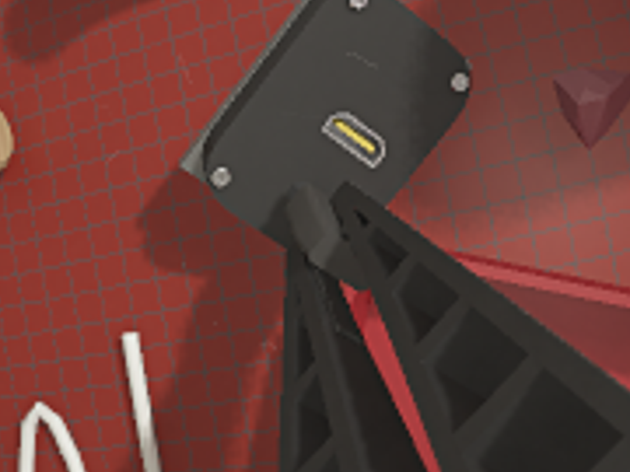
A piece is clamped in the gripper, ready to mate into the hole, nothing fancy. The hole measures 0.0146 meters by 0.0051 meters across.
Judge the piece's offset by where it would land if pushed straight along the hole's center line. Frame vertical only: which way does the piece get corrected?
Toward the top
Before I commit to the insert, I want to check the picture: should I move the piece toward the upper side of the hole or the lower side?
Move it toward the upper side in the picture.
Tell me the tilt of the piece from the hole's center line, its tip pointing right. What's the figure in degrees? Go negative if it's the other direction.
1
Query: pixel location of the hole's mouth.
[356, 138]
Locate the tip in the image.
[316, 199]
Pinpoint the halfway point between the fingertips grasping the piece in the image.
[326, 223]
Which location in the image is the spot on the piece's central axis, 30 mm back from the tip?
[346, 262]
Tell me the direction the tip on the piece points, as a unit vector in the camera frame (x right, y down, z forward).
[-0.03, -0.36, 0.93]
